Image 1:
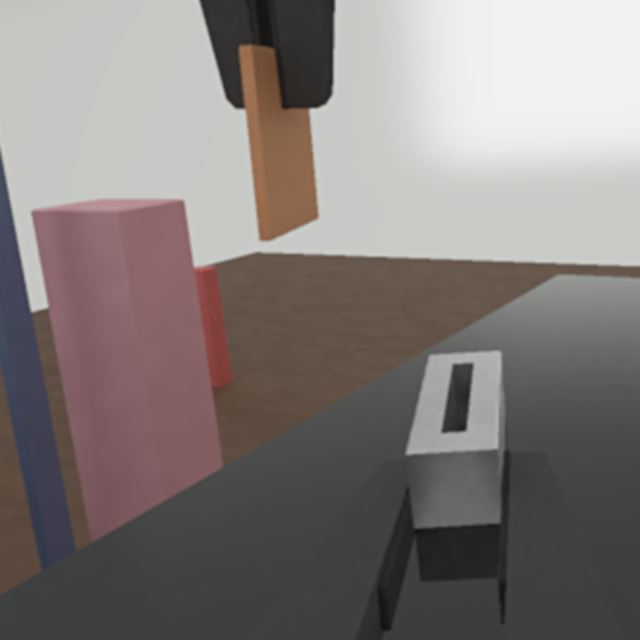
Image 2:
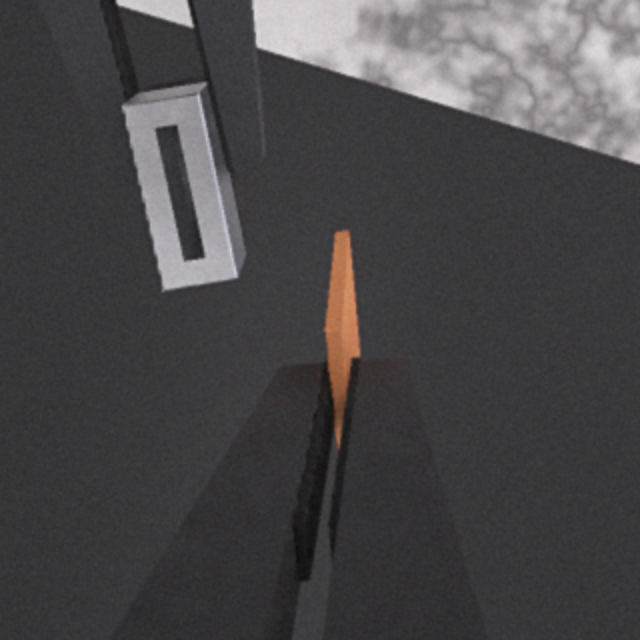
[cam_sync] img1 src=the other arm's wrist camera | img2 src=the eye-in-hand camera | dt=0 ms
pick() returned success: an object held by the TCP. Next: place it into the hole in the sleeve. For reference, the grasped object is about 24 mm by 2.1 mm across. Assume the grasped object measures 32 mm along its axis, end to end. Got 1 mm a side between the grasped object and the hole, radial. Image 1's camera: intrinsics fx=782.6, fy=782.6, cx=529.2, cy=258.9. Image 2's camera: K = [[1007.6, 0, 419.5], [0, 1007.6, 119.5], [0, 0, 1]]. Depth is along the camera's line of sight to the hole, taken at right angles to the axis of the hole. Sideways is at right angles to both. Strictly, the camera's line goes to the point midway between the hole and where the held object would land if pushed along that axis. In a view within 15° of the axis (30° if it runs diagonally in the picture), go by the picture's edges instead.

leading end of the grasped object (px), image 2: [348, 299]
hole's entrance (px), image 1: [458, 394]
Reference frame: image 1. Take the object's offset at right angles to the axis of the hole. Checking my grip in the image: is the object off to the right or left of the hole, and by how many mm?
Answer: Left, 25.7 mm
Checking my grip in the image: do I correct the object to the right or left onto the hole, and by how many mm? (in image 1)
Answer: Right, 25.7 mm
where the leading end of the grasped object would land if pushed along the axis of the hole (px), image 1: [312, 366]
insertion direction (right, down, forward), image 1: [0.05, 0.95, 0.30]
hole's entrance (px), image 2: [180, 193]
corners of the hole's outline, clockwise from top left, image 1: [452, 363], [474, 362], [466, 431], [440, 433]
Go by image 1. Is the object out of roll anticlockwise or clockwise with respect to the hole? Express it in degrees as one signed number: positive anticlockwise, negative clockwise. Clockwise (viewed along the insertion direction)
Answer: -5
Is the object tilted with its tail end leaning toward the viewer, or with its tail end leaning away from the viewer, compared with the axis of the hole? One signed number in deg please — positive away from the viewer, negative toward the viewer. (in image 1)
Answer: +5
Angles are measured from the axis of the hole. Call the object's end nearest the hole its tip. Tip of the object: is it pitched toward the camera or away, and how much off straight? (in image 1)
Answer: Toward, 5°
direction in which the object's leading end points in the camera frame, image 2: [-0.04, -0.29, 0.96]
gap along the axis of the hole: 0.0277 m
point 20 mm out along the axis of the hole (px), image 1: [449, 287]
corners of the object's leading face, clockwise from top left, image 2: [335, 231], [349, 230], [361, 364], [348, 365]
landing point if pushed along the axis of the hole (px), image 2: [352, 245]
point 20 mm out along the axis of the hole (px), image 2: [157, 225]
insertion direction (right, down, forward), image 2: [-0.05, -0.19, 0.98]
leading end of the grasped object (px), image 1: [291, 229]
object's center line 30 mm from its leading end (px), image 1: [275, 61]
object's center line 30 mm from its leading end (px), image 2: [341, 402]
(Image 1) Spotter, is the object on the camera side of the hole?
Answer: No
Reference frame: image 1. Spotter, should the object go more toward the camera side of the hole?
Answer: Yes
